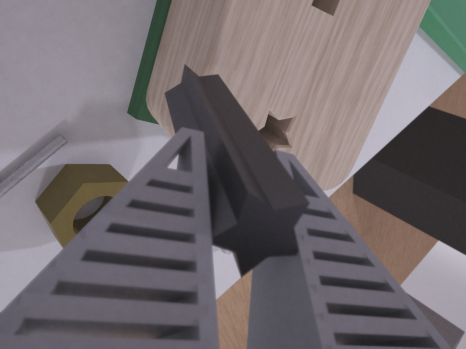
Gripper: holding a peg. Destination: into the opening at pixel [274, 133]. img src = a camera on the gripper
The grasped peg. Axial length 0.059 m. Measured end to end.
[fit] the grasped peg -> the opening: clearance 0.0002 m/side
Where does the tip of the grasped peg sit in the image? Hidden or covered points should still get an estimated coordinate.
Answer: (194, 91)

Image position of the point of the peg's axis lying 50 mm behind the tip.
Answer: (243, 196)

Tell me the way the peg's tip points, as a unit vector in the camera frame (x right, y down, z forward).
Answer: [-0.23, -0.51, 0.83]

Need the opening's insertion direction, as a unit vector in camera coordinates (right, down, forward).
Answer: [-0.40, -0.41, 0.82]

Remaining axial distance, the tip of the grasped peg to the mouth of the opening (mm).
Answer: 5.5 mm

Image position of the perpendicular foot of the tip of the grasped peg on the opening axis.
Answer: (283, 139)

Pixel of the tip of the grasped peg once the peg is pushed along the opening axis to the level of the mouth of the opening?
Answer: (187, 87)

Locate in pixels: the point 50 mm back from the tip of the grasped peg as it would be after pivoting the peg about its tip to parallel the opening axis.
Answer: (298, 166)

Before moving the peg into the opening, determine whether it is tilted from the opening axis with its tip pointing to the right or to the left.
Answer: right

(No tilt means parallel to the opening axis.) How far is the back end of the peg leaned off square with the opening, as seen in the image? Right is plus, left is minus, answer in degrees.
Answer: -10°

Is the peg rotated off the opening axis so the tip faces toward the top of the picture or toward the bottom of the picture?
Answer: up

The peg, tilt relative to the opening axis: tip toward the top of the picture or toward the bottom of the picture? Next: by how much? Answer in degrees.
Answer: up, 4°

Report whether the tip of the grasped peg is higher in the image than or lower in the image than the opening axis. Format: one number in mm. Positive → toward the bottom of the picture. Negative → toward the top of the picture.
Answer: -17.9

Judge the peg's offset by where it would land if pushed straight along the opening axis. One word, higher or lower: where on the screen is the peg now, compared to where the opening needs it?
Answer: higher
